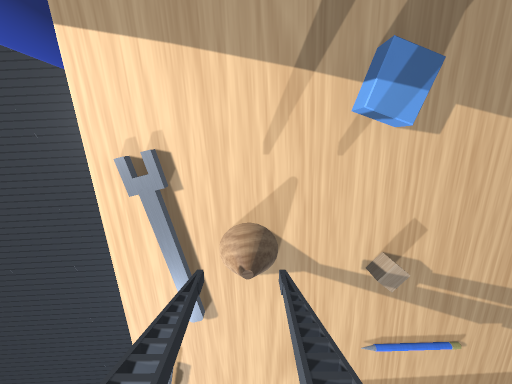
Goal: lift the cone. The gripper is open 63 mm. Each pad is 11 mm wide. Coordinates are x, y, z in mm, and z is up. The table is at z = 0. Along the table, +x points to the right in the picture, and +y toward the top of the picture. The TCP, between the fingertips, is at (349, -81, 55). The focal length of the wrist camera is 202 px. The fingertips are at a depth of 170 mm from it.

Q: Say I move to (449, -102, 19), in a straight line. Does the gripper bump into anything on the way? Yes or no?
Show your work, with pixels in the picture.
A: Path of the gripper's tip: (241, 275) to (339, 269)
Height above the table: 55 mm to 19 mm
After 37 mm, a finger hits the cone at (245, 270).
Answer: Yes

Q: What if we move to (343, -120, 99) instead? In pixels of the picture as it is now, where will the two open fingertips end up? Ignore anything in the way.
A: (184, 367) and (277, 366)
